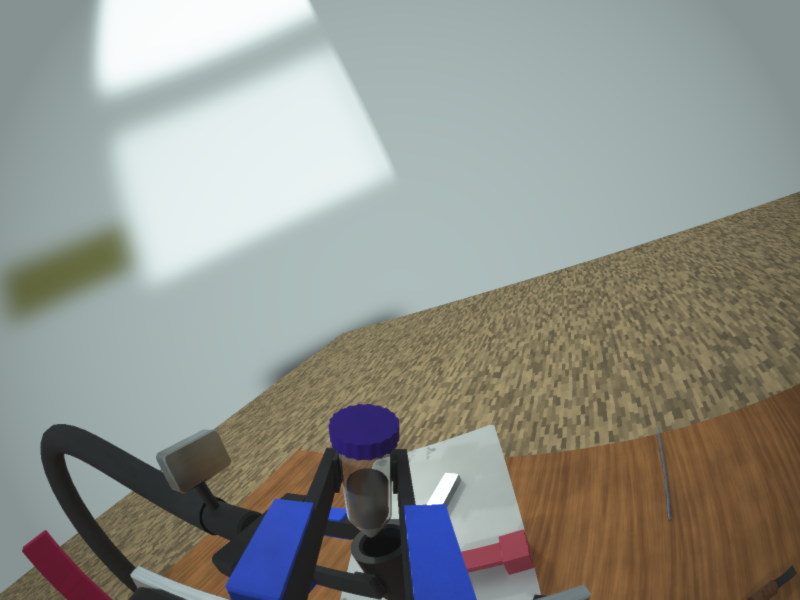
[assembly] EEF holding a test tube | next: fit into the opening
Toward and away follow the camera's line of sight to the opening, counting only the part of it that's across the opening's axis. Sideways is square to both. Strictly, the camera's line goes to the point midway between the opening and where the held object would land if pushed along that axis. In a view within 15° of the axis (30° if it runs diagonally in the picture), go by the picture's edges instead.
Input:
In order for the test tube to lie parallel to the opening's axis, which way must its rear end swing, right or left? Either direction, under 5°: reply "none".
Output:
left
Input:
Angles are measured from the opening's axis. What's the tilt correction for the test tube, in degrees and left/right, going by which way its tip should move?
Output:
13.3° right
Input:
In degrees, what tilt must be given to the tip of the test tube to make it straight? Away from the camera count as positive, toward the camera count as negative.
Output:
-21.1°
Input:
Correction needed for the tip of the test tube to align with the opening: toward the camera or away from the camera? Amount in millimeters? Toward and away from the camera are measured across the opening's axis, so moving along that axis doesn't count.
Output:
toward, 6.9 mm
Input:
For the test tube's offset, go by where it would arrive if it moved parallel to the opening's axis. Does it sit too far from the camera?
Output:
Yes.
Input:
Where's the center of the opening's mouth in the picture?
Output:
[381, 540]
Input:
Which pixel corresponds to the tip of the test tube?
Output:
[371, 533]
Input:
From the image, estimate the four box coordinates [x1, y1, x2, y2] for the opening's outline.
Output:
[361, 525, 403, 555]
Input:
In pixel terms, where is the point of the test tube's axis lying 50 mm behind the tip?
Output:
[367, 487]
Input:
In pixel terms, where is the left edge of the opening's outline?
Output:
[362, 549]
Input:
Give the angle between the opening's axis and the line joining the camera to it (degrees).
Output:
51.0°
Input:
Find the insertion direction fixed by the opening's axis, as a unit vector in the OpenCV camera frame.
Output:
[0.34, 0.94, 0.00]
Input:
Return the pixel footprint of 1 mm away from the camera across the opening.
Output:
0.9
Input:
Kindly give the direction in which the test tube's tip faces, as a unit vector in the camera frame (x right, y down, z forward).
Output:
[-0.02, 0.97, 0.24]
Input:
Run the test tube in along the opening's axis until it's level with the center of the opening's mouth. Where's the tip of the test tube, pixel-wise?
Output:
[373, 537]
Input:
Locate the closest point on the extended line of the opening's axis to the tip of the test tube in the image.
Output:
[379, 535]
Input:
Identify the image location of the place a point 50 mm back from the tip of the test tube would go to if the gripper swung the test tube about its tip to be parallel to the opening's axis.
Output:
[340, 477]
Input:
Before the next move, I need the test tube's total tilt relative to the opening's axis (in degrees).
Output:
24.8°
